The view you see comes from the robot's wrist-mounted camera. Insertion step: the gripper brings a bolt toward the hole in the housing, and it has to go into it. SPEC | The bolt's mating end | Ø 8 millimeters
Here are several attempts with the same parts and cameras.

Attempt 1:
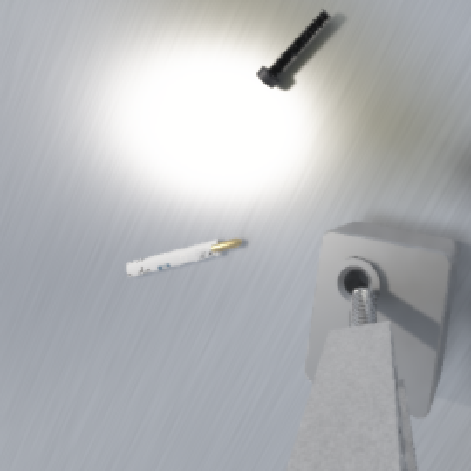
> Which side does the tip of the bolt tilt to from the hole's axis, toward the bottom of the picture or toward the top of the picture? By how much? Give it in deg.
Up, 22 degrees
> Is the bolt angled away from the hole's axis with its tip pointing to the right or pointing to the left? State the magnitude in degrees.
Left, 16 degrees
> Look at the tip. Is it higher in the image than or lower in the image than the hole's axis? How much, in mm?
Lower, 3 mm
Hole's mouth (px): [354, 284]
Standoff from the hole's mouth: 2 mm

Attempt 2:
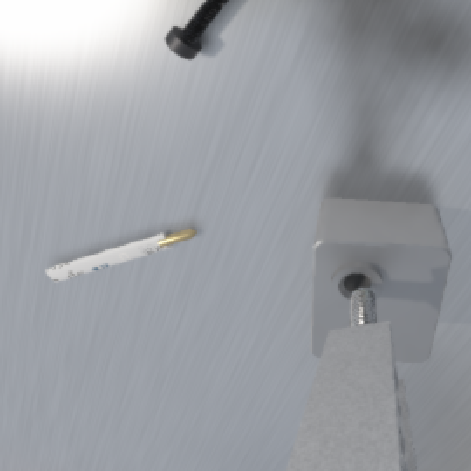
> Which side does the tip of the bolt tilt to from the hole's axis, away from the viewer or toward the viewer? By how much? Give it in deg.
Away, 6 degrees
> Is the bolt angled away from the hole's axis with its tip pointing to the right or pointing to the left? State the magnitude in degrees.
Right, 1 degree
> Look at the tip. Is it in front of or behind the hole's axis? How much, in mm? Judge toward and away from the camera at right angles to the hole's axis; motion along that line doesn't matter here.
Behind, 2 mm
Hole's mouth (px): [357, 286]
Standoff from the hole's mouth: 3 mm
